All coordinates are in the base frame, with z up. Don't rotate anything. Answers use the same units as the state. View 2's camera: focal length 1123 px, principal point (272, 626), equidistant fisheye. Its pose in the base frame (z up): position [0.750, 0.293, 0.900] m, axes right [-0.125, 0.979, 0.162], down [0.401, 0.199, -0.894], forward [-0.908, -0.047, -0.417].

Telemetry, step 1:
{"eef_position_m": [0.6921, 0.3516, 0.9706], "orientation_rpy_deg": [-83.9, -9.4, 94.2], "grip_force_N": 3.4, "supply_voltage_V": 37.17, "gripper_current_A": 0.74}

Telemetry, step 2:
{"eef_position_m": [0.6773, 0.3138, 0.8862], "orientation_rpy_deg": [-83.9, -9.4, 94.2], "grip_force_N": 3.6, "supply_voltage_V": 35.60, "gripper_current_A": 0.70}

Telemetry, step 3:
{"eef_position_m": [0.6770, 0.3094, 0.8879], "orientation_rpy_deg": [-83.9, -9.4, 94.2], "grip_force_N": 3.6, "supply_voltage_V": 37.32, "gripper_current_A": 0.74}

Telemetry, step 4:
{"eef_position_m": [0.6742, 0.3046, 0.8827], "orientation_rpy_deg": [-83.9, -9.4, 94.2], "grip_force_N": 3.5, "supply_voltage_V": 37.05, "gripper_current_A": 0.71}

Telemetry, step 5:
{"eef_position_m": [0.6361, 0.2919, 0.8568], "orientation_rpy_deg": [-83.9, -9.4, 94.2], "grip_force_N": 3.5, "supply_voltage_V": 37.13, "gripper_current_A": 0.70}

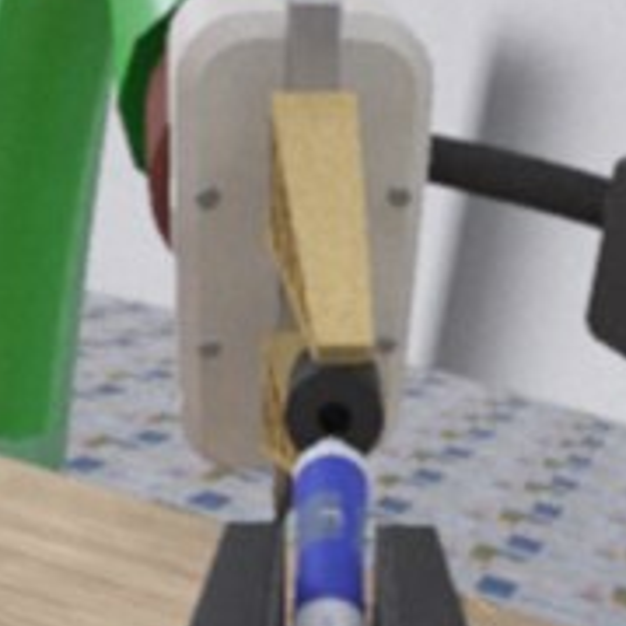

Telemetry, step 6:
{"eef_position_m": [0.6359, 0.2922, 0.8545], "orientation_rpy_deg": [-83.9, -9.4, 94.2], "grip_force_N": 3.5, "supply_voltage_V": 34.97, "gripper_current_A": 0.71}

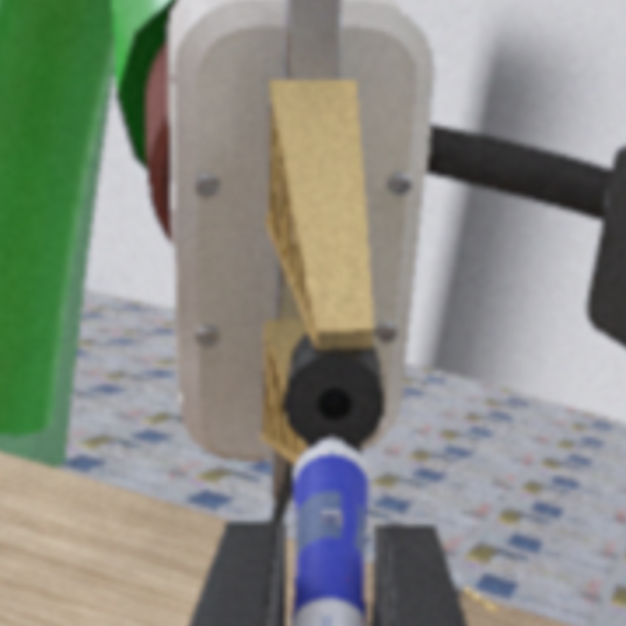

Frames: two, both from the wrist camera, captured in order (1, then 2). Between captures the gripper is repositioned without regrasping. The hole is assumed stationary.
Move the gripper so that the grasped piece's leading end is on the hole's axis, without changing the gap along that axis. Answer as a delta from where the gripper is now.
[0.0001, -0.0002, 0.0024]
